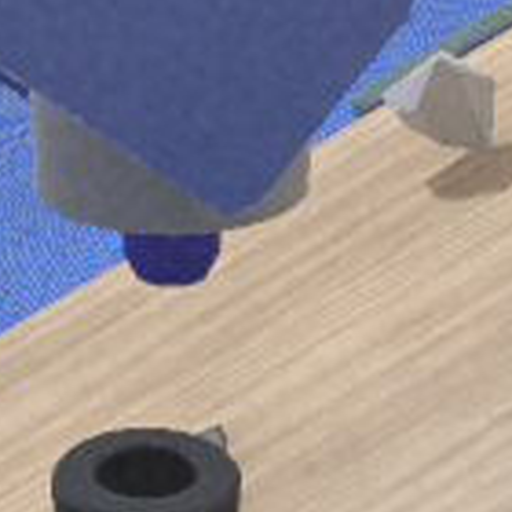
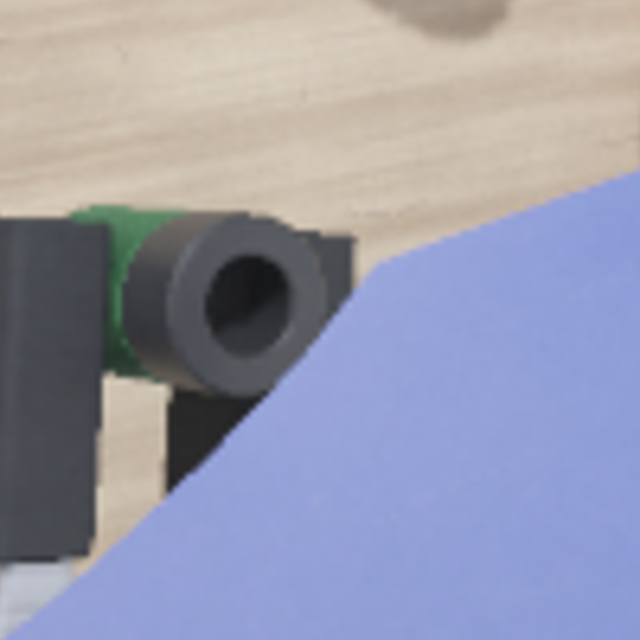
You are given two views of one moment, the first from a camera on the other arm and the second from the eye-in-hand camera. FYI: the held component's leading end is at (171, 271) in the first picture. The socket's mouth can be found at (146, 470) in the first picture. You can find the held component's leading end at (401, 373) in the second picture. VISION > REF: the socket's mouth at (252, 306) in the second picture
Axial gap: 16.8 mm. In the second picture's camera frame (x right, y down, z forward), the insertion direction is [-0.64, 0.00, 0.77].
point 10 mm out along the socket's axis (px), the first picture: (146, 343)
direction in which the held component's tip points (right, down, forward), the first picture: [0.01, 0.90, 0.44]
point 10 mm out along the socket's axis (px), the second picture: (327, 315)
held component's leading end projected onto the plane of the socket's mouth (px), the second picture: (268, 353)
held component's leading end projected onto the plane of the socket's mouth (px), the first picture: (169, 494)

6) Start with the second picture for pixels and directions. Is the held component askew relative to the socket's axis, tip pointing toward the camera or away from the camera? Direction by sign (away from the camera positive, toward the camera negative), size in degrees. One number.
0

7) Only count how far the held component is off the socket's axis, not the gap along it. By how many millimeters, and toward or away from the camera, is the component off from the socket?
2.0 mm away from the camera.
